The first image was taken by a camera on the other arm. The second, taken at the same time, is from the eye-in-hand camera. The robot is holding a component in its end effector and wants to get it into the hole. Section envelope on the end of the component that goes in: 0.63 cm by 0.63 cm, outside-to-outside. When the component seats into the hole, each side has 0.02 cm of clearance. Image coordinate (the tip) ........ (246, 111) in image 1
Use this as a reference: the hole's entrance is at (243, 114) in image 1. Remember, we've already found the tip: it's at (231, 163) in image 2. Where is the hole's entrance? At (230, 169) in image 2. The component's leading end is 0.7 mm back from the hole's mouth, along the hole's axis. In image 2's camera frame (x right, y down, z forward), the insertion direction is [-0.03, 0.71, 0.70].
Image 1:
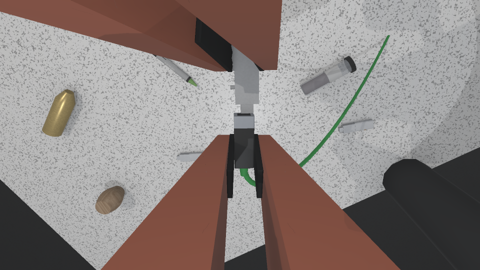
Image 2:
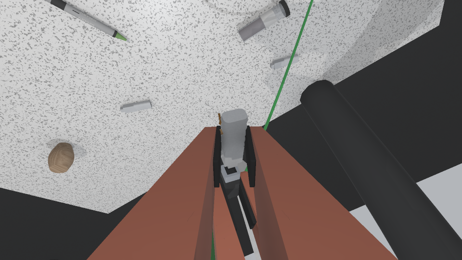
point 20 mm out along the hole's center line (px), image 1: (243, 73)
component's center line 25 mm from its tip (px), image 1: (246, 61)
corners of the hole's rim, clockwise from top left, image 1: (237, 113), (249, 113), (250, 115), (237, 115)
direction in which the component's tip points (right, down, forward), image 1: [0.03, 0.93, 0.37]
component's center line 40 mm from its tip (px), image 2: (234, 122)
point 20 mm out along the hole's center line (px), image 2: (231, 148)
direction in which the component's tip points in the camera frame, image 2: [-0.04, 0.64, 0.77]
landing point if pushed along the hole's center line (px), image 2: (231, 164)
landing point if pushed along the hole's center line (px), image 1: (246, 113)

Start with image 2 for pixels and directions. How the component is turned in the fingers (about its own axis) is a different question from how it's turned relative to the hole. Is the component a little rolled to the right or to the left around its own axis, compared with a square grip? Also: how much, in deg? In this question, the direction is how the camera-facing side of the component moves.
Can't tell exactly from this view: probably between 3° right and 32° right. I'd look again from closer, or from another side.

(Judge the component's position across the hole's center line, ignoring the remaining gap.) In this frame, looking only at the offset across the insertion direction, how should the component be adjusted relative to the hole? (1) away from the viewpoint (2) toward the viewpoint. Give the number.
2

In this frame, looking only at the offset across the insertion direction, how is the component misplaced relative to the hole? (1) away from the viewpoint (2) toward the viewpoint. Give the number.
1

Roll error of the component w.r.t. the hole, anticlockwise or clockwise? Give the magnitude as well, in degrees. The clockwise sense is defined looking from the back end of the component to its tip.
Unclear from this view: somewhere between 7° clockwise and 22° anticlockwise. A closer look or another angle would help.

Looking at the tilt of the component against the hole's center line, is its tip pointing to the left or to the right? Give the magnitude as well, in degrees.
left, 1°

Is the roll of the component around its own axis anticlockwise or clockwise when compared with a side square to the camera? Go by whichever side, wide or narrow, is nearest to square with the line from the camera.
anticlockwise

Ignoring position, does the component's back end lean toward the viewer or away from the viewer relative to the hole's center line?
toward

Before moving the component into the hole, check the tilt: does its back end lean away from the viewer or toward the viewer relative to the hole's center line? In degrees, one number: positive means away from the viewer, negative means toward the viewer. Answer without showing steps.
-6
